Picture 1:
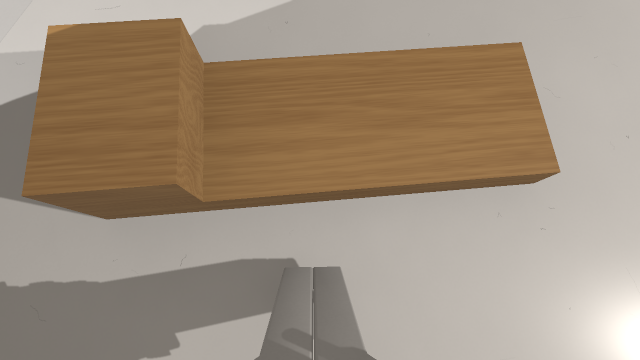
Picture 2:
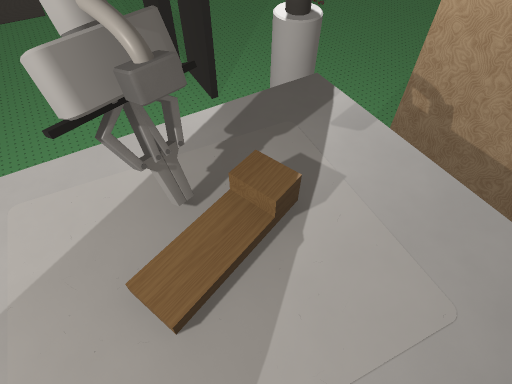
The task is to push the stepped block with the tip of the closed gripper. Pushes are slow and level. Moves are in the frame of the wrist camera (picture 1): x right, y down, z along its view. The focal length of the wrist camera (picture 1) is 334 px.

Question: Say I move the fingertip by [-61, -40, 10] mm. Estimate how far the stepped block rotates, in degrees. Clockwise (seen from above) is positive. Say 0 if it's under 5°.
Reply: 13

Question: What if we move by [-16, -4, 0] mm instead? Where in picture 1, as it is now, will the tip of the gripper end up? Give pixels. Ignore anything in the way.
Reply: [265, 277]

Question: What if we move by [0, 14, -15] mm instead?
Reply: [311, 349]
